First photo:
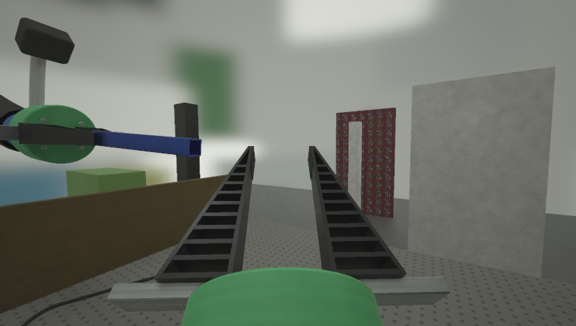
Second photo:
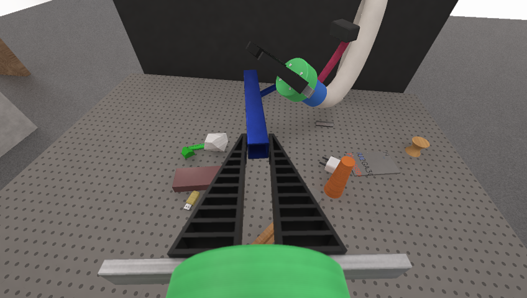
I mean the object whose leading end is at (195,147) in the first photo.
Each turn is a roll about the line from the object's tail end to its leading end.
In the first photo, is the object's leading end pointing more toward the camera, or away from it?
Toward
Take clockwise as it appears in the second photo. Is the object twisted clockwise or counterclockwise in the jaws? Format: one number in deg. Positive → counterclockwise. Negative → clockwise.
0
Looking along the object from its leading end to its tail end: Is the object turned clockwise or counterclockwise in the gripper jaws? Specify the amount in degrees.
0 degrees
